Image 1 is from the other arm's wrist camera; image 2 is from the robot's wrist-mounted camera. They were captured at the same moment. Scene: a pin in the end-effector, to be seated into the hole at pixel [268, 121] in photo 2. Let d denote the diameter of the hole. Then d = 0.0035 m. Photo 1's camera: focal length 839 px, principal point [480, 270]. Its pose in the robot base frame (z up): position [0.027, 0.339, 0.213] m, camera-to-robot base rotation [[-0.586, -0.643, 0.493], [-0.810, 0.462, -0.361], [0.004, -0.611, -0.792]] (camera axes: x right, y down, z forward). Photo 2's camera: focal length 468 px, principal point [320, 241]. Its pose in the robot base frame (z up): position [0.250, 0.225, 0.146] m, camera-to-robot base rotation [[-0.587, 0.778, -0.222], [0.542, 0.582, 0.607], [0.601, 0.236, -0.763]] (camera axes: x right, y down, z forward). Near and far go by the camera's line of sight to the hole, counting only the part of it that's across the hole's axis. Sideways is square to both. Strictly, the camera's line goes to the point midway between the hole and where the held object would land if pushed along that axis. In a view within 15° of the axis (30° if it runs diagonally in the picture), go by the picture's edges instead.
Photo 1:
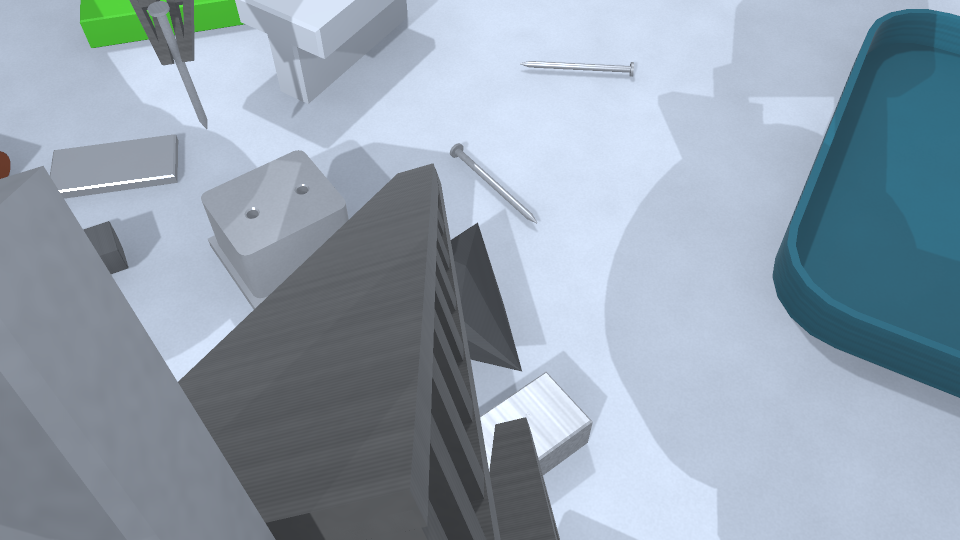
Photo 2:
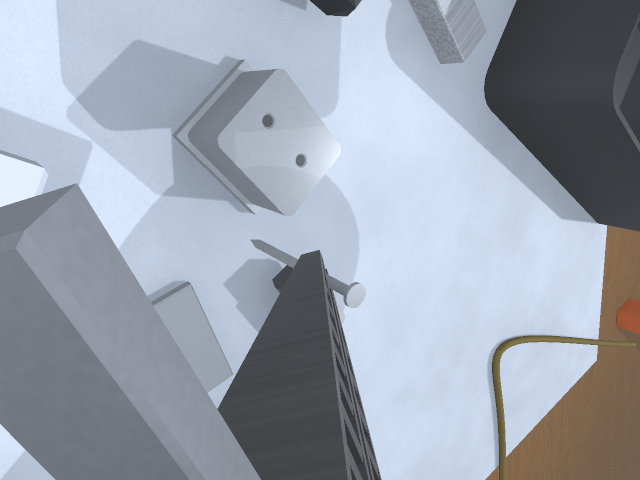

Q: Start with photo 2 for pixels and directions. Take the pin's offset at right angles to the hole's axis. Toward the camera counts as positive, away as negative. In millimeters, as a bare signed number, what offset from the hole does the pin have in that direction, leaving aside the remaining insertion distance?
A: 1.8
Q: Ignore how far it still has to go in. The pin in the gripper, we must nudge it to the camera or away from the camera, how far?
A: Away from the camera, 1.8 mm.
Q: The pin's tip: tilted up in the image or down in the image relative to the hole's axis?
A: up
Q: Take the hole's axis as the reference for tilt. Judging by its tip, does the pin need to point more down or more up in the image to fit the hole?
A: down
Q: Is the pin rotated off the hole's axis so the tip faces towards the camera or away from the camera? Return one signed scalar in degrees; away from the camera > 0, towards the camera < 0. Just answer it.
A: -2
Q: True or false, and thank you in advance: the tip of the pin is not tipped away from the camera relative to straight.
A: True
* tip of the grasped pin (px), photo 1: [206, 128]
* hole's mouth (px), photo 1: [302, 189]
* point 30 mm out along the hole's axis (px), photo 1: [284, 114]
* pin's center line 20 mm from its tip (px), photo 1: [186, 77]
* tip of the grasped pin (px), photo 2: [251, 240]
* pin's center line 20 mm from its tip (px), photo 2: [291, 261]
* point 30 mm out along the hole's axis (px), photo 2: [332, 125]
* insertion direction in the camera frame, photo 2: [-0.60, -0.24, 0.76]
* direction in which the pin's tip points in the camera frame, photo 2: [-0.61, -0.27, 0.74]
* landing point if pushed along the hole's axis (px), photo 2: [235, 232]
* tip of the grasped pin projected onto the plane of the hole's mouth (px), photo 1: [214, 151]
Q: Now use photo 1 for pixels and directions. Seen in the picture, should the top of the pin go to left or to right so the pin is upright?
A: right
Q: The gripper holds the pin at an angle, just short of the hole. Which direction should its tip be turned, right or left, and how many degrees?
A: Left, 2 degrees
